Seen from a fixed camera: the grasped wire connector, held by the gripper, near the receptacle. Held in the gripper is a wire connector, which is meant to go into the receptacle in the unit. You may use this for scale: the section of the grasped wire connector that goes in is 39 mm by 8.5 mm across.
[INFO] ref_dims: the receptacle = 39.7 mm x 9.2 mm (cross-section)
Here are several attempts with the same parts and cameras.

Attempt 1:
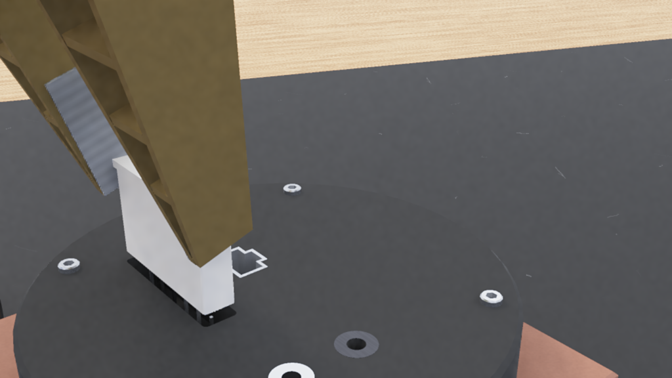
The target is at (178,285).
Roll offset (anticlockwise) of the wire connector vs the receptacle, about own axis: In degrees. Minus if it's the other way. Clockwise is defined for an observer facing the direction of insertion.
0
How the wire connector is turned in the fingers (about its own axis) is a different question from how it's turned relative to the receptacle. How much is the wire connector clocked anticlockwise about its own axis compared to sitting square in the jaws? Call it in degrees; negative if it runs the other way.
0
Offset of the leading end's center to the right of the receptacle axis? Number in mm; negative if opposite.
0.0
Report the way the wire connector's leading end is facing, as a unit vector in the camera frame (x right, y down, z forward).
[0.00, 0.90, 0.43]

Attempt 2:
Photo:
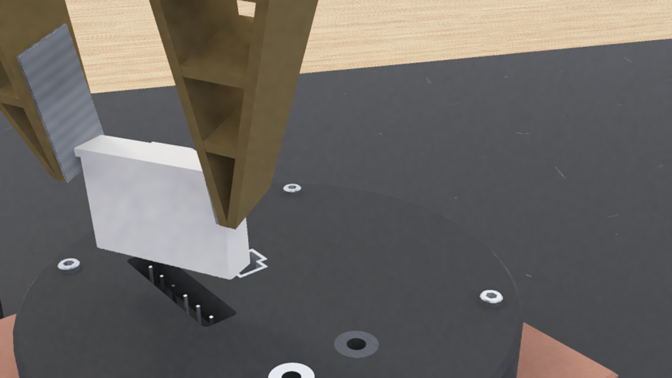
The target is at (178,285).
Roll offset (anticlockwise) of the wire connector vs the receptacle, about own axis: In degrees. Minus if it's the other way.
24
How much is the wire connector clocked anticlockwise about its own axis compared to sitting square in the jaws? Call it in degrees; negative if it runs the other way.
0
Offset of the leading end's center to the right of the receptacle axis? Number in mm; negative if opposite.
-1.0
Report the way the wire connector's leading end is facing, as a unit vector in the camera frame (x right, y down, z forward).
[0.04, 0.91, 0.42]

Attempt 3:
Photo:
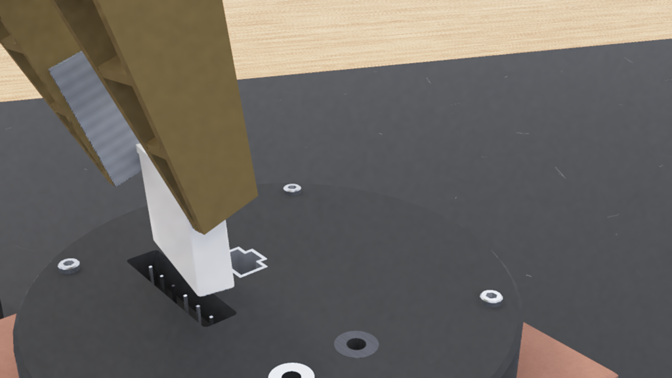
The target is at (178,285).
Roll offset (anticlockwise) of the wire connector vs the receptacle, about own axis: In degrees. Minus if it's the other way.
-13
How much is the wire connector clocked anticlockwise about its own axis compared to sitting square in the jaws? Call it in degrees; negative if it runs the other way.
-11
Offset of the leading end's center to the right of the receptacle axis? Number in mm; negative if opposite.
3.5
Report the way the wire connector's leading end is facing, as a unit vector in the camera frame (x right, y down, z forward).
[0.08, 0.94, 0.34]

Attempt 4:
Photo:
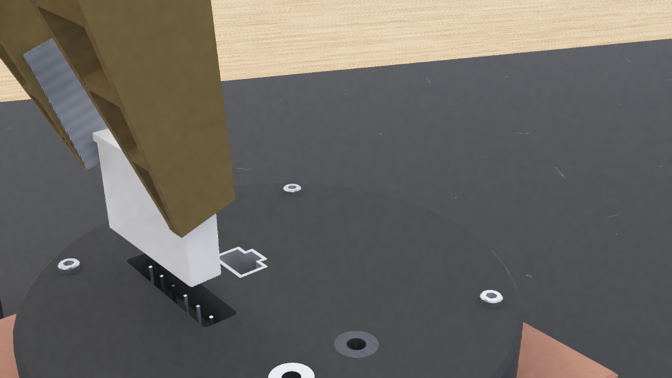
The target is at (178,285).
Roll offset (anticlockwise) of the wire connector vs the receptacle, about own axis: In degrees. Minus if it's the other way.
2
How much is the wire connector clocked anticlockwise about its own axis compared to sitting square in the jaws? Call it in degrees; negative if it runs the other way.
2
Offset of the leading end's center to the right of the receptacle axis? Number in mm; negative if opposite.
-3.1
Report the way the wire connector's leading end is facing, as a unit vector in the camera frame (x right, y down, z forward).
[0.01, 0.90, 0.44]

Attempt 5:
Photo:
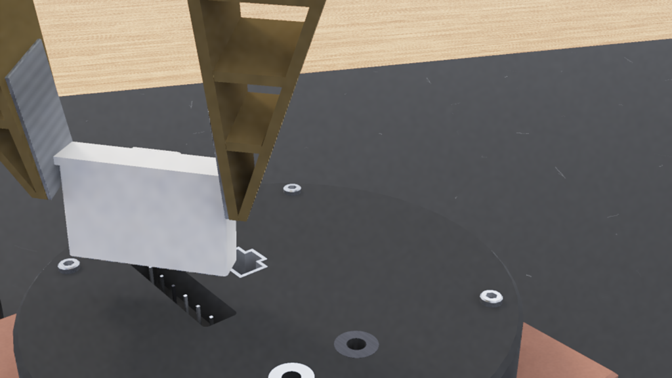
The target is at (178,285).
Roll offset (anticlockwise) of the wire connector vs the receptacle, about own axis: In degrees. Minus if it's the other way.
40
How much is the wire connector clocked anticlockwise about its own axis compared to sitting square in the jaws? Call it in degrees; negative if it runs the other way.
0
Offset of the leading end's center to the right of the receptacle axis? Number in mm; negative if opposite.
-5.3
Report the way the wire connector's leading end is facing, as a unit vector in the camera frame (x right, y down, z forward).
[-0.04, 0.90, 0.44]

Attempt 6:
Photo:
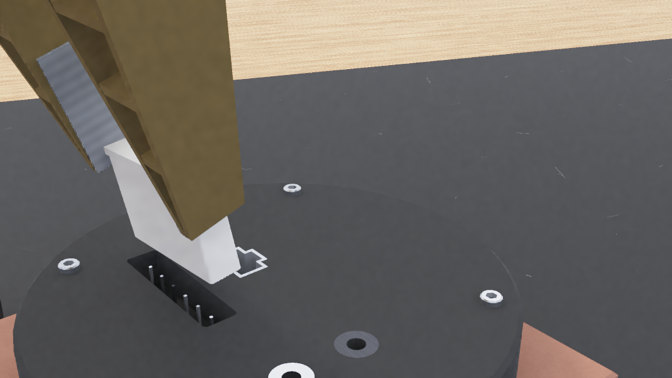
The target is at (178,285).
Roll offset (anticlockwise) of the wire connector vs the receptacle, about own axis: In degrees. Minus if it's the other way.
0
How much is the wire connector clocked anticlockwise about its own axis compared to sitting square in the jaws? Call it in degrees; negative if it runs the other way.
0
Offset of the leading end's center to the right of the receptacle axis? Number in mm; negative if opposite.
2.3
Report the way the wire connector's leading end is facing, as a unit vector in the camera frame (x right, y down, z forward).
[0.17, 0.89, 0.43]

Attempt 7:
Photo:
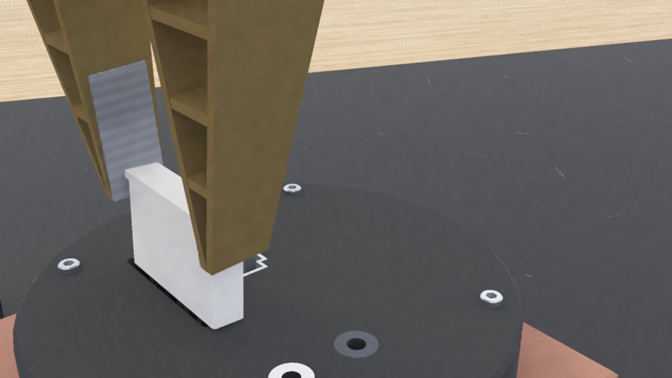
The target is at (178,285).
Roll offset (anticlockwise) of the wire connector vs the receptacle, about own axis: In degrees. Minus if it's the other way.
0
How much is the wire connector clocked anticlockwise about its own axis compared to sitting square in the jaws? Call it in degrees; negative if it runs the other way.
0
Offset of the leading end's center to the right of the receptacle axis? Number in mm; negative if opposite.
1.7
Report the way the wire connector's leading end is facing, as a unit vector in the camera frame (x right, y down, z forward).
[-0.04, 0.91, 0.40]

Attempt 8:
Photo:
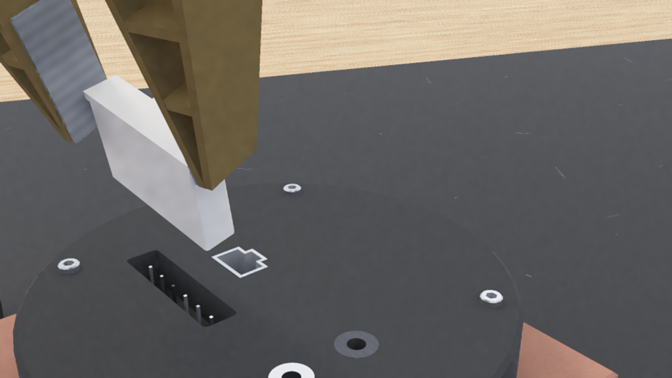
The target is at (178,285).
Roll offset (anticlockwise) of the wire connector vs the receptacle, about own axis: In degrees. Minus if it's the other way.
5
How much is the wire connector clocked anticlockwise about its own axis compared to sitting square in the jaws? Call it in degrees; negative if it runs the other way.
-10
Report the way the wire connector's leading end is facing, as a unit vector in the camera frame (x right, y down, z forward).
[0.05, 0.74, 0.67]
